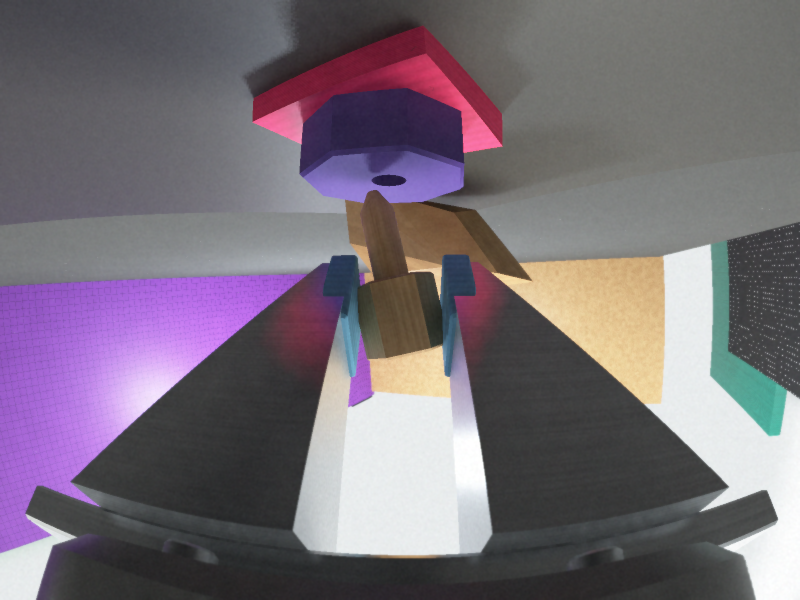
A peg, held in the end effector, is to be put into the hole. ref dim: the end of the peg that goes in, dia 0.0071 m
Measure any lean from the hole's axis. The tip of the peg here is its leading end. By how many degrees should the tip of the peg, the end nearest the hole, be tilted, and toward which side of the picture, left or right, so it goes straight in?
12.5° to the right
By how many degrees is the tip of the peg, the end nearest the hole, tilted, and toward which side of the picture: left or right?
12.5° to the left
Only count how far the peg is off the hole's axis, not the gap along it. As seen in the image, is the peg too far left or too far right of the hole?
Too far left
